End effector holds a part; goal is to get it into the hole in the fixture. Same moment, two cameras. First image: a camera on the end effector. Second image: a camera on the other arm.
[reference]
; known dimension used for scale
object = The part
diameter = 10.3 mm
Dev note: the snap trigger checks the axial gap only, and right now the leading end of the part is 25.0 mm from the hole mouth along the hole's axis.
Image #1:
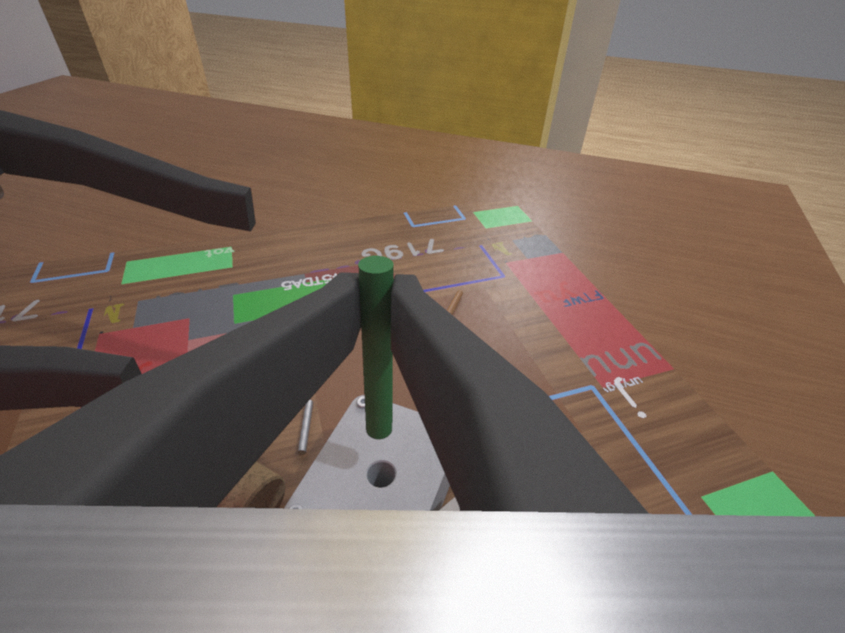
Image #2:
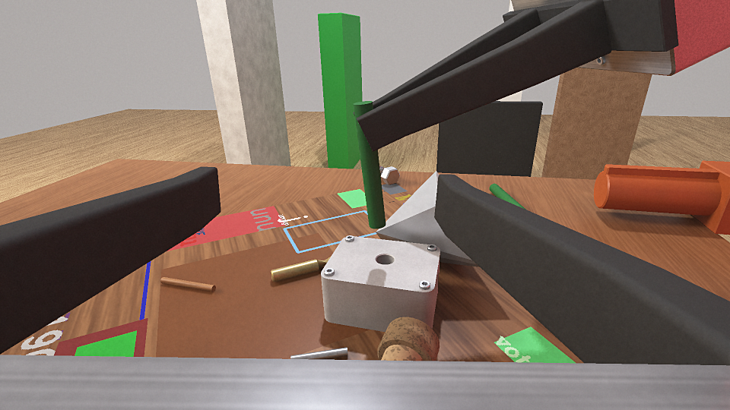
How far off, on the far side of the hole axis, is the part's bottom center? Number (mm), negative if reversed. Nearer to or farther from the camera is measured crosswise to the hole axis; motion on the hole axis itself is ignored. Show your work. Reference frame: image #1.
Image #1: bottom at (379, 428), hole at (381, 473)
Image #2: bottom at (377, 224), hole at (385, 259)
Let g be the gap along the axis, d the offset away from image #1's camera, and s the offset to the right in image #1
s ≈ 0.3 mm
In image #1 it looks 16.4 mm out along the axis: 0.49 g + 0.87 d = 16.4
In image #2 it looks 20.5 mm out along the axis: 0.84 g - 0.15 d + 0.52 s = 20.5
Solving: g = 25.1 mm, d = 4.7 mm
Answer: +4.7

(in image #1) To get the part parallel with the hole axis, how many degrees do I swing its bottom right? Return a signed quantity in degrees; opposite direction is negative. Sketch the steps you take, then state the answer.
Bottom at (379, 428)
50 mm back along its center line: (377, 326)
If it were straight, that would be at (373, 335)
The difference has a component of 3.9 px right
At about 3.17 px/mm, that's 3.9 / 3.17 = 1.2 mm
Its back end leans asin(1.2 / 50) = 1° that way, so its bottom points left
Answer: +1

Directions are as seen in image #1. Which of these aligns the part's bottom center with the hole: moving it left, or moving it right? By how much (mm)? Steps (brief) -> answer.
Bottom at (379, 428), hole at (381, 473)
Gap along the axis ≈ 25.0 mm
Pushed straight in, it lands at (381, 463)
Its miss has a component of 0.7 px right
Scale that way ≈ 2.42 px/mm
Offset = 0.7 / 2.42 = 0.3 mm
Answer: left, 0.3 mm

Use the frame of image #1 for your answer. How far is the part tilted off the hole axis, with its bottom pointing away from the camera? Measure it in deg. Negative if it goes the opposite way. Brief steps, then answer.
If it were straight, the part would be seen about 35° from end-on
It's seen about 40° from end-on
Its back end leans 40 - 35 = 5° away from the camera, so its bottom points towards the camera
Answer: -5
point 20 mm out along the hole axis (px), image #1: (379, 446)
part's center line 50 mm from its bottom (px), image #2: (367, 144)
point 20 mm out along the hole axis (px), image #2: (385, 231)
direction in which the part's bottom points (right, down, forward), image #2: [0.12, 0.91, 0.41]
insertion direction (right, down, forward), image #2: [0.03, 0.91, 0.41]
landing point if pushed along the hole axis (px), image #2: (377, 259)
